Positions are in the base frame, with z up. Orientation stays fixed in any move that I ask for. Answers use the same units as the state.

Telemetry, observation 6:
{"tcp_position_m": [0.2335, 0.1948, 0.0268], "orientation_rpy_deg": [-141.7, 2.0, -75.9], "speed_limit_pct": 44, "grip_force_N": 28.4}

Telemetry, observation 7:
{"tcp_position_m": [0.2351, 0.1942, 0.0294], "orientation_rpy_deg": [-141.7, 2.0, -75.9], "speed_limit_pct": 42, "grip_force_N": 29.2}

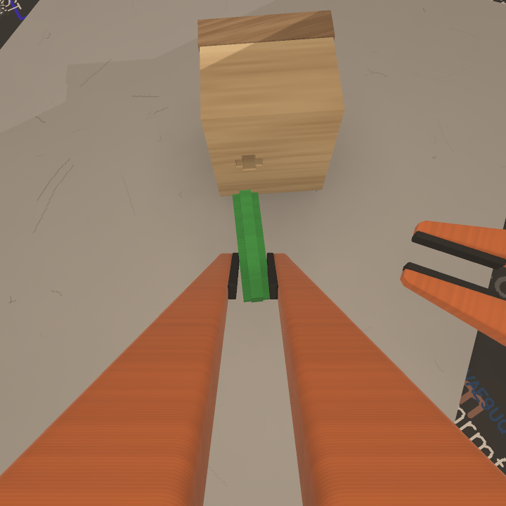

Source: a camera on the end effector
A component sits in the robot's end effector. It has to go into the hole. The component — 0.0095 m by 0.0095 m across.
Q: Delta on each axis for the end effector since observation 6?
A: [0.0016, -0.0006, 0.0026]
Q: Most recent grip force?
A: 29.2 N
